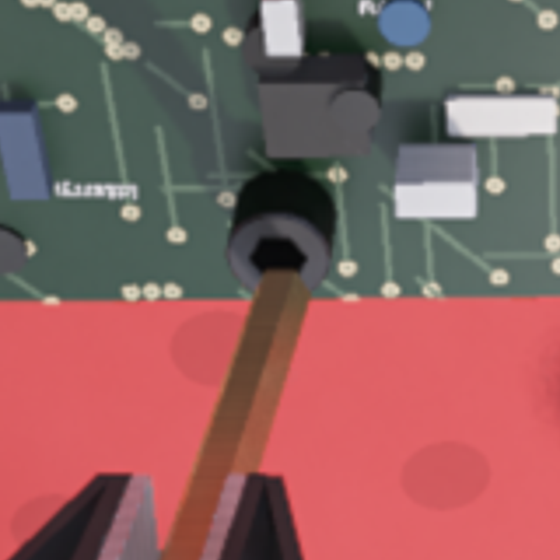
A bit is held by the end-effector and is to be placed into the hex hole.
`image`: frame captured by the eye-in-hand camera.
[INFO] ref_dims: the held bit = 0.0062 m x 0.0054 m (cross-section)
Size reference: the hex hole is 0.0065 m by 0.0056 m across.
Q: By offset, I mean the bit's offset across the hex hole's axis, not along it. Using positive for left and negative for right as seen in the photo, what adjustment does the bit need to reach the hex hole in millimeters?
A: +1.1 mm

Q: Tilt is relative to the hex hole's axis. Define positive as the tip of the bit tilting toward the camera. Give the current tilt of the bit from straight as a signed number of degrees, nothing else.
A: -13

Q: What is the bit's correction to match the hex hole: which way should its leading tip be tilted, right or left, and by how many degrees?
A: Left, 4 degrees

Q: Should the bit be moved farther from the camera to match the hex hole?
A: No

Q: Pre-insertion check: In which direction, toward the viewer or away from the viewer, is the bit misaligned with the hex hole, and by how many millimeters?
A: Away from the viewer, 2.5 mm
